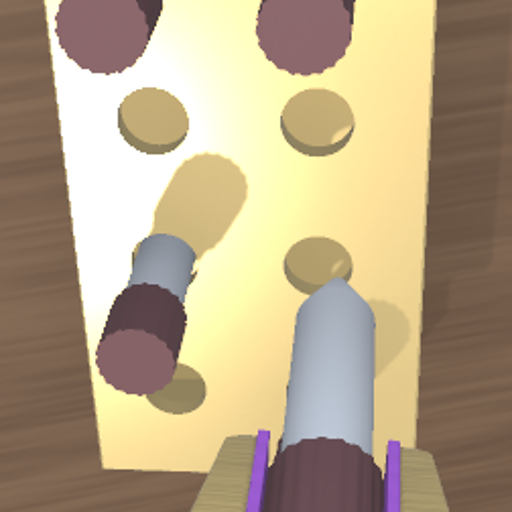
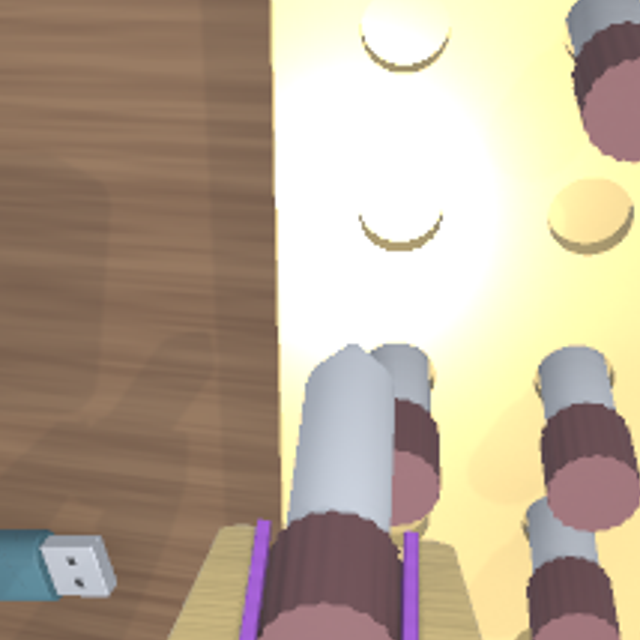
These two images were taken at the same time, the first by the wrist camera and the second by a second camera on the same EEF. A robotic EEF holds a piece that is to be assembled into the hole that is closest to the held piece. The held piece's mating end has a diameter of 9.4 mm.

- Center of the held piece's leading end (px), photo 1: [337, 285]
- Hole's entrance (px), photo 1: [317, 123]
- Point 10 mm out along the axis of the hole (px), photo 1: [313, 152]
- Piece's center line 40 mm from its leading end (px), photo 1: [323, 498]
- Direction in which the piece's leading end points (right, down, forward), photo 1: [0.09, -0.56, 0.82]
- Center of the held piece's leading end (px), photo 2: [353, 352]
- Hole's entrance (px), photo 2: [400, 214]
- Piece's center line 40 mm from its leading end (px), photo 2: [333, 581]
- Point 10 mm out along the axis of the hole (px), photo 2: [399, 247]
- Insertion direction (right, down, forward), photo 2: [0.10, -0.53, 0.84]
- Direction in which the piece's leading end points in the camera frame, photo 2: [0.10, -0.53, 0.84]
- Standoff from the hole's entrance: 42 mm
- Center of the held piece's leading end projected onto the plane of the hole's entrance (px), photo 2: [364, 196]
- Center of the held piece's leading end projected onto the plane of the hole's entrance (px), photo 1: [349, 139]

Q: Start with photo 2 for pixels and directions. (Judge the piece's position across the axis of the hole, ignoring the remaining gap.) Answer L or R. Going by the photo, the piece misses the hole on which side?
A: L

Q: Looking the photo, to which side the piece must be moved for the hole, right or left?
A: Right

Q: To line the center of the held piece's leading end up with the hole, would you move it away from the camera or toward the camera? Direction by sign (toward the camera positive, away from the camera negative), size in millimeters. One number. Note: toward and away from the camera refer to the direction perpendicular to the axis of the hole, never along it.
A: -2

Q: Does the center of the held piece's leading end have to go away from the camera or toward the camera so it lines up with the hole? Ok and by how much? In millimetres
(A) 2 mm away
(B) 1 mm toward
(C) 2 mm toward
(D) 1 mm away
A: A

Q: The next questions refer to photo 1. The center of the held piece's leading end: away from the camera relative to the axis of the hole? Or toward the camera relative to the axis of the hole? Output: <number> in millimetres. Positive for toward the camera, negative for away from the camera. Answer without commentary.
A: -2

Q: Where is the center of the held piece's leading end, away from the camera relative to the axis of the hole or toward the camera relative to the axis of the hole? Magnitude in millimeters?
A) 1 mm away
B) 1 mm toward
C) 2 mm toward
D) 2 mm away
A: D
